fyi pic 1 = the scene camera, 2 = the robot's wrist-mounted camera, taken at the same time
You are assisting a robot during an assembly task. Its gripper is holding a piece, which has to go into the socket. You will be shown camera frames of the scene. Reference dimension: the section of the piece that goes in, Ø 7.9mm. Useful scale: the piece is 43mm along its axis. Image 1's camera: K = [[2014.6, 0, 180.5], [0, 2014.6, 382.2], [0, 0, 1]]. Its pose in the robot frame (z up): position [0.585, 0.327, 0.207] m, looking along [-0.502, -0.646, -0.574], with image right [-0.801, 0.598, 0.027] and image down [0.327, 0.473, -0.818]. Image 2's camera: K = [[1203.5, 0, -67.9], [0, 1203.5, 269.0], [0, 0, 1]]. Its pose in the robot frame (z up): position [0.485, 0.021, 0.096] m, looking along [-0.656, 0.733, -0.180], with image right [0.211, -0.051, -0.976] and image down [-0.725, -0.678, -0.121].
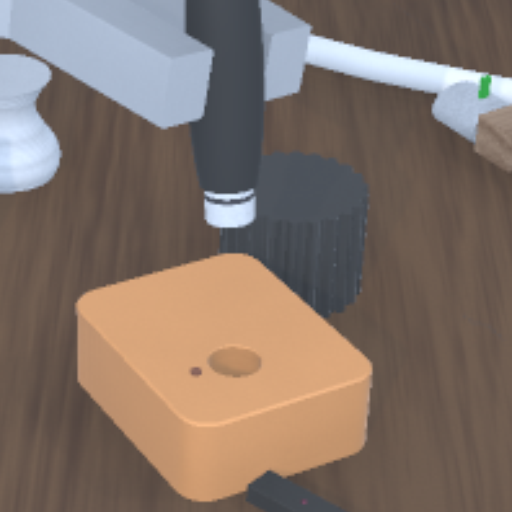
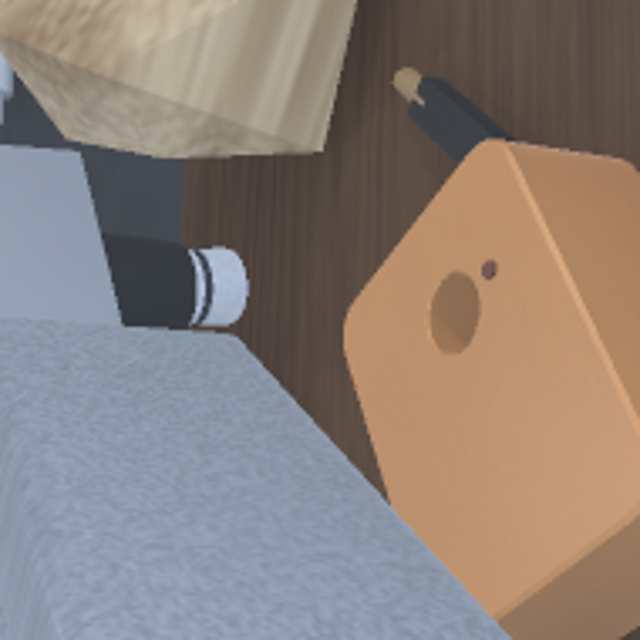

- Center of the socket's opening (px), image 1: [234, 360]
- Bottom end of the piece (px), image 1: [230, 218]
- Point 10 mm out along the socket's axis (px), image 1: [237, 311]
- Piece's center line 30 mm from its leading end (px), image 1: [223, 37]
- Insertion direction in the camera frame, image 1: [-0.03, 0.82, 0.57]
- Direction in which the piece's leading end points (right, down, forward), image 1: [0.04, 0.89, 0.45]
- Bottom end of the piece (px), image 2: [228, 286]
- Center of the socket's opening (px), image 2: [452, 313]
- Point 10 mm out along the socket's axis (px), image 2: [369, 303]
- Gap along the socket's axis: 27.2 mm
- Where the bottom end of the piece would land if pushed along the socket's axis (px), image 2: [463, 316]
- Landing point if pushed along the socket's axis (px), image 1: [223, 358]
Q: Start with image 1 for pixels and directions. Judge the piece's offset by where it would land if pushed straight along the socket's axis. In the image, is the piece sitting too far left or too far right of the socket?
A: Left
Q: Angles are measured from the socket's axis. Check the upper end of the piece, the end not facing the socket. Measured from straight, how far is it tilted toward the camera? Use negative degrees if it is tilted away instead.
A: -8°
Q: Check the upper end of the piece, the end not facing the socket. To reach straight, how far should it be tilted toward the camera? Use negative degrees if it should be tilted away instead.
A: 8°
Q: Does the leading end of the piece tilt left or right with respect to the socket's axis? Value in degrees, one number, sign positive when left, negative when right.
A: -4
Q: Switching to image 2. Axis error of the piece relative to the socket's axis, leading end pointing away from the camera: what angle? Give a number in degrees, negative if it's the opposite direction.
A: 6
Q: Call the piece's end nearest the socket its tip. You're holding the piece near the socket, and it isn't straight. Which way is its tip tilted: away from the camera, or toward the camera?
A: away
